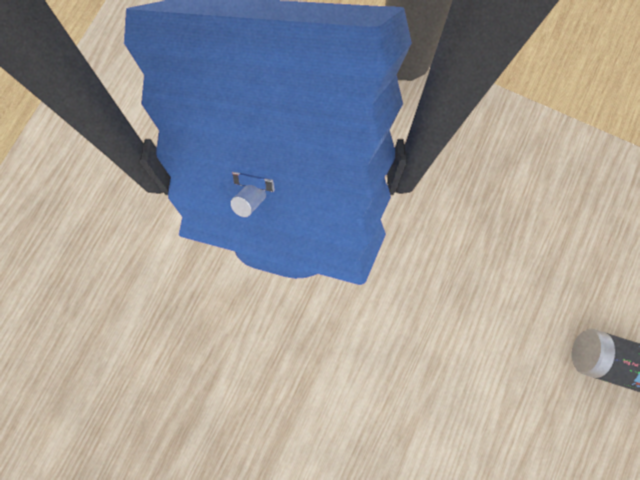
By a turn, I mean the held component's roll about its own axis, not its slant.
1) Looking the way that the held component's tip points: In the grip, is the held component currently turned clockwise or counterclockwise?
clockwise
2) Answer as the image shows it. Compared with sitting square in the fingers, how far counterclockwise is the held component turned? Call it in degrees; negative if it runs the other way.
-21.3
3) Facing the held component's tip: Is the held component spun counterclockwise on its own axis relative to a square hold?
yes
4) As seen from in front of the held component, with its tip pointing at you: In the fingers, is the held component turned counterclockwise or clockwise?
counterclockwise
